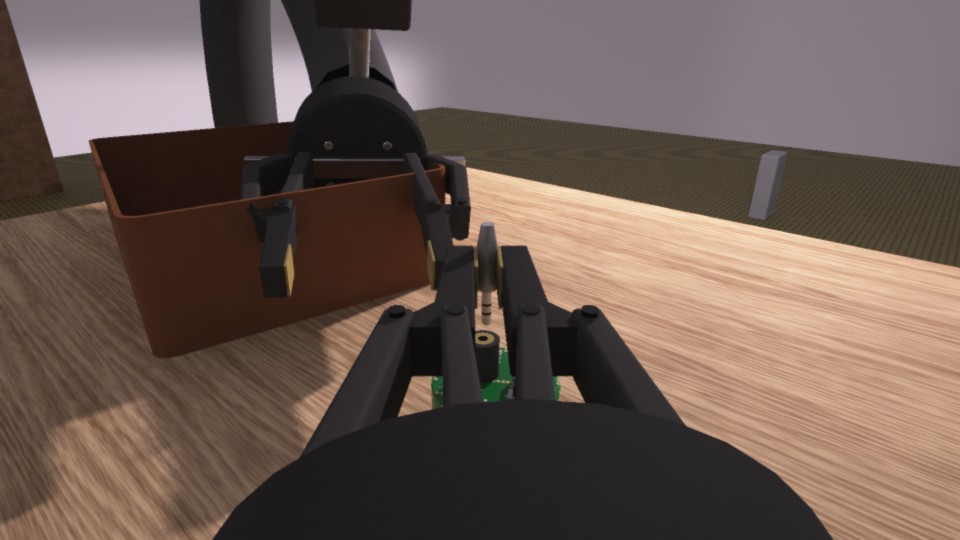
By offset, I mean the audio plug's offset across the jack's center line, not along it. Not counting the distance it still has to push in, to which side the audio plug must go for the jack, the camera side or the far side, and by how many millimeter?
To the camera side, 2.0 mm.
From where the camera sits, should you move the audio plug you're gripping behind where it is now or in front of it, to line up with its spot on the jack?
In front
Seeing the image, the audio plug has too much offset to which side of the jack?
The right
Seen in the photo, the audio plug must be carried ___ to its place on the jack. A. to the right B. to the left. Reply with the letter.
B
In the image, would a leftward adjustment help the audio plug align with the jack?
Yes
